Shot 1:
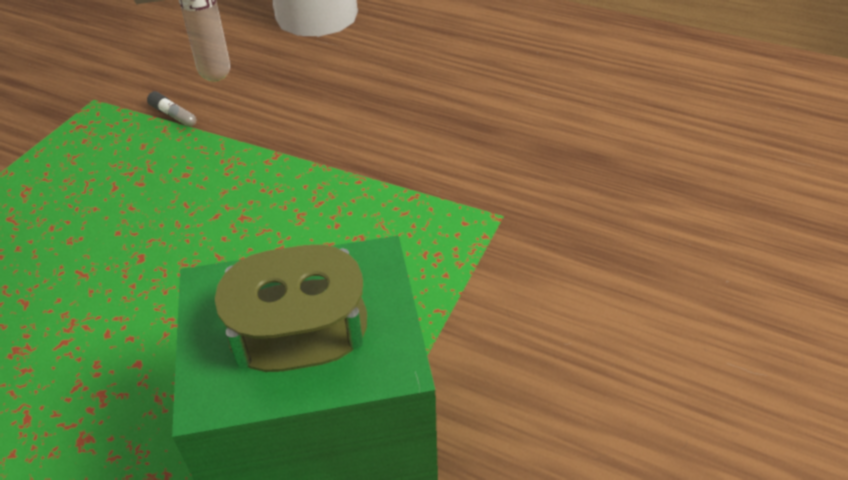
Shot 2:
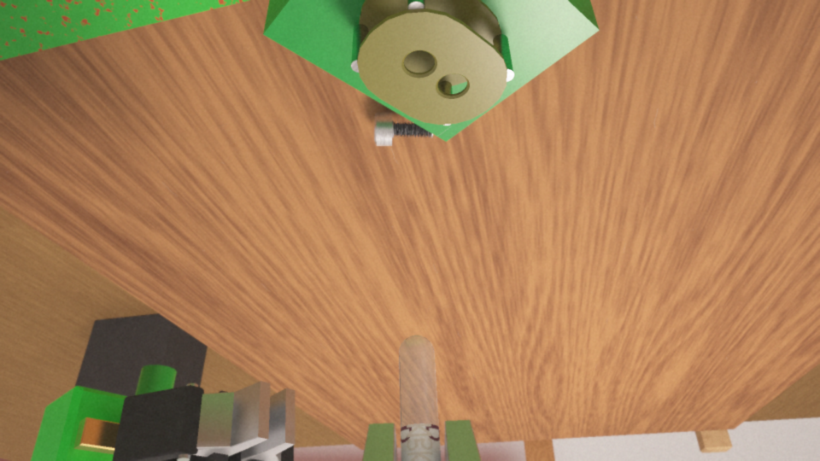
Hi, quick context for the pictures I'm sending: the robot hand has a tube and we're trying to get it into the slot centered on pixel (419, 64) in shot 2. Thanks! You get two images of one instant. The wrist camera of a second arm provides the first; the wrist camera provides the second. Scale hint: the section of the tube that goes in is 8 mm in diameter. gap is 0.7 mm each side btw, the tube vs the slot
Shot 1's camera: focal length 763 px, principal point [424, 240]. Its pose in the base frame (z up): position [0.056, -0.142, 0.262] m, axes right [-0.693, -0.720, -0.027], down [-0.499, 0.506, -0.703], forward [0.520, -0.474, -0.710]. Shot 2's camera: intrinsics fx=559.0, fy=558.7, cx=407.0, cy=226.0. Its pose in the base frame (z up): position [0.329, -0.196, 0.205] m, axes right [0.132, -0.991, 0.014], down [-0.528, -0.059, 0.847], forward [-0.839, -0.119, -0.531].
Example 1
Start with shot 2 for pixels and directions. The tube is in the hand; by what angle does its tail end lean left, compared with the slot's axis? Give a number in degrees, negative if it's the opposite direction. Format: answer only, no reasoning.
-1
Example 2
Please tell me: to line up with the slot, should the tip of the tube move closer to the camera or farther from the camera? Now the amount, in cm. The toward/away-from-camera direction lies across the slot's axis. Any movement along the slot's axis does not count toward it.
0.42 cm closer
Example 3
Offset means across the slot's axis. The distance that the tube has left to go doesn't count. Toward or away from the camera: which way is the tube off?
Away from the camera
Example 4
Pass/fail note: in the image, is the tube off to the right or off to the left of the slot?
Off to the left
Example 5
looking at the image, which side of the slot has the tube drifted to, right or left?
left
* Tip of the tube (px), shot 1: [216, 78]
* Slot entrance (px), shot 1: [270, 289]
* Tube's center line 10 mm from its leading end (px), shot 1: [207, 42]
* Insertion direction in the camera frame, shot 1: [0.03, 0.70, 0.71]
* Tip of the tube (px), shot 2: [415, 336]
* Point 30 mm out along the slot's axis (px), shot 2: [422, 140]
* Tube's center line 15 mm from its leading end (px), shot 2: [418, 403]
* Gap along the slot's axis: 8.48 cm
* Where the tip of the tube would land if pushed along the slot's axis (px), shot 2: [409, 75]
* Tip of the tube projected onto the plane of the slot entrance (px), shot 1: [273, 301]
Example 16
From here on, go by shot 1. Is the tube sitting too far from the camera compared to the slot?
No
